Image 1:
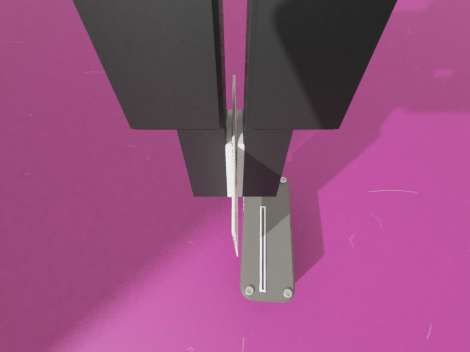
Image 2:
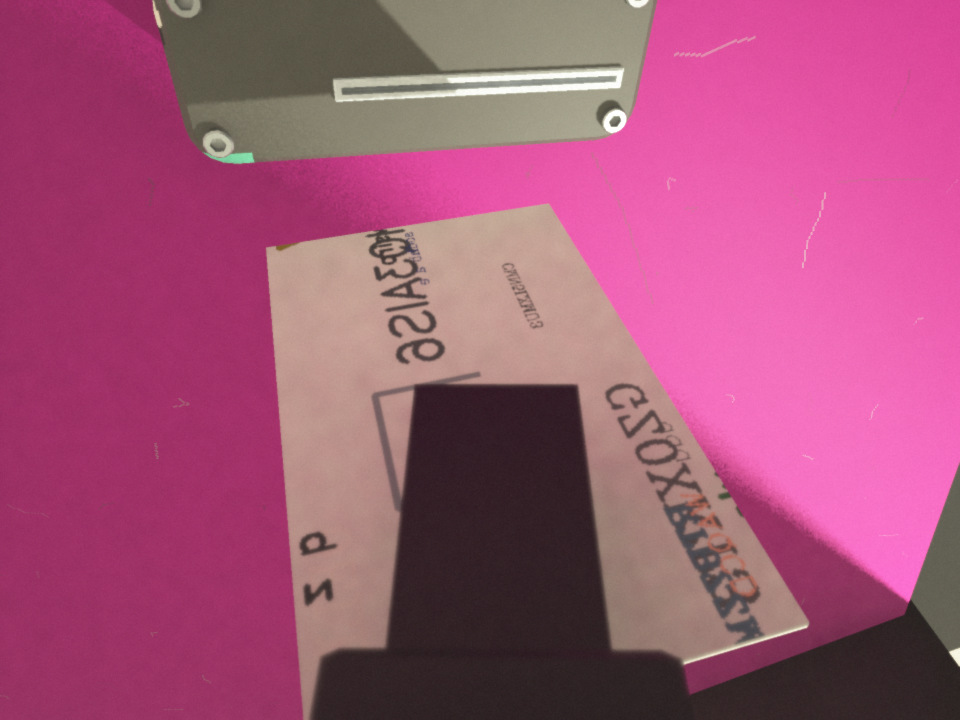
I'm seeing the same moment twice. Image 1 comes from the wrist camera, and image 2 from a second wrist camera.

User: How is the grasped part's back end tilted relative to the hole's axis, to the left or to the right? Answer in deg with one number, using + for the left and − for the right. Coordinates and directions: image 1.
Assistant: 1
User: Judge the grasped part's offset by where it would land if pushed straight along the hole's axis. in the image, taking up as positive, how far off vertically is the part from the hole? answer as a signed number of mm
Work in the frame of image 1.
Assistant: +18.3 mm
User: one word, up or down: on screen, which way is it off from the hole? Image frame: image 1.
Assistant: up
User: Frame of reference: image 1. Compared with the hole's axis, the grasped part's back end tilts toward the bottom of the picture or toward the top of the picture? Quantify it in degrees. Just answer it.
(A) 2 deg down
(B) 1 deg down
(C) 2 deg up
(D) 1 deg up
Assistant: A
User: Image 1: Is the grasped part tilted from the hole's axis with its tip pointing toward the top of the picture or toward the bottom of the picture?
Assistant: Up
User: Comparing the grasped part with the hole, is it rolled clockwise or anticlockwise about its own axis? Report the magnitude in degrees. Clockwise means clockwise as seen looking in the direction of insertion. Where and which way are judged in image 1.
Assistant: Anticlockwise, 3 deg
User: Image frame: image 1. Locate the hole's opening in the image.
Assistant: (263, 245)
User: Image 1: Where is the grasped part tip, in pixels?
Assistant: (237, 212)
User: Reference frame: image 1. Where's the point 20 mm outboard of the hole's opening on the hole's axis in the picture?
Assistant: (266, 240)
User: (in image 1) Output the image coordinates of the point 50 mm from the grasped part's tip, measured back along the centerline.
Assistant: (235, 184)
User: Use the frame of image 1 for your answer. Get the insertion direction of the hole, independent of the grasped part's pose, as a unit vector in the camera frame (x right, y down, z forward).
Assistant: [0.00, 0.43, 0.90]
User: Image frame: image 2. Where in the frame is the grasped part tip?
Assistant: (412, 226)
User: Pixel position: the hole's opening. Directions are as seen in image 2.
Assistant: (484, 84)
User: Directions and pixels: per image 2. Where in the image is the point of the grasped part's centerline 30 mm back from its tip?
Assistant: (449, 331)
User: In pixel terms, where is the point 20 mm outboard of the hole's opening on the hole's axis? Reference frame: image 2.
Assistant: (512, 130)
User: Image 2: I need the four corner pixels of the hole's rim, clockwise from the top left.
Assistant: (346, 87), (612, 75), (611, 82), (347, 94)
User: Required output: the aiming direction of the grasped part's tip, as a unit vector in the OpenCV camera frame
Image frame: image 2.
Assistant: [-0.26, -0.69, 0.67]
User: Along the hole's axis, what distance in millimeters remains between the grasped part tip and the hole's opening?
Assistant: 17.5 mm
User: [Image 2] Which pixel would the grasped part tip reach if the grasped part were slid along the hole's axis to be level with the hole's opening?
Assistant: (399, 180)
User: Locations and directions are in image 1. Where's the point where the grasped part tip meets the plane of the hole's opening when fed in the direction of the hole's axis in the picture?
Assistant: (237, 219)
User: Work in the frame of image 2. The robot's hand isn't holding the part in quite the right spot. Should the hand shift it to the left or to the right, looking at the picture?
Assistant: It should shift it to the right.
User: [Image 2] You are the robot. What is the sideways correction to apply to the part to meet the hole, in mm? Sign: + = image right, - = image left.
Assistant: +23.0 mm
